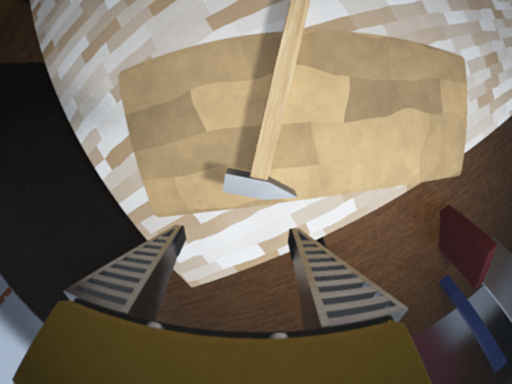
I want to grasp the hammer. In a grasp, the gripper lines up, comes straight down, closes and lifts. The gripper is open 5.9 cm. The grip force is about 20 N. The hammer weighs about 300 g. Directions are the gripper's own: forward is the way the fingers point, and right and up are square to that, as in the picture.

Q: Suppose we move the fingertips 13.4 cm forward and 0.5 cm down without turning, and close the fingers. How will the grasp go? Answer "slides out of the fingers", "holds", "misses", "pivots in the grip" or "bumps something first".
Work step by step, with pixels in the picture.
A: Open fingertips: [220, 169] and [271, 170]
Their height above the table: 0.9 cm
Way in: clear.
The fingers overlap it by 1.3 cm from their tips.
Width at the pads: 4.9 cm
Once gripped, the pads press on it about 10° from head-on.
Weight: about 300 g
Center of mass: [257, 171], 1.4 cm horizontally from the middle of where it's gripped
The pads can hold that.
Answer: holds
